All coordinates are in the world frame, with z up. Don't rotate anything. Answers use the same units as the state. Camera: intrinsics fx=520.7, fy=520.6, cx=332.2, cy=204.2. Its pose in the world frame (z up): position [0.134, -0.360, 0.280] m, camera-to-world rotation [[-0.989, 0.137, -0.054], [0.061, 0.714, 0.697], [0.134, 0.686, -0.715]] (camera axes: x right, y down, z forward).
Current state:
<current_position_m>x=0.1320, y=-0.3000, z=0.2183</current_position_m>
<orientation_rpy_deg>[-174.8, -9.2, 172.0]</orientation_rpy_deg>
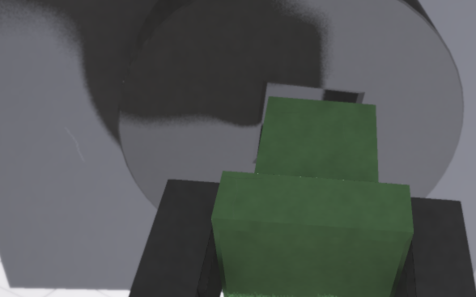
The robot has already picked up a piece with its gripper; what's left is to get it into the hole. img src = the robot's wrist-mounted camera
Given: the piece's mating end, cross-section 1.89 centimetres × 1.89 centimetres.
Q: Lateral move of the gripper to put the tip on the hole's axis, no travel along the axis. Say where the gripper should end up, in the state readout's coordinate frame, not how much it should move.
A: x=0.1339, y=-0.2936, z=0.2183
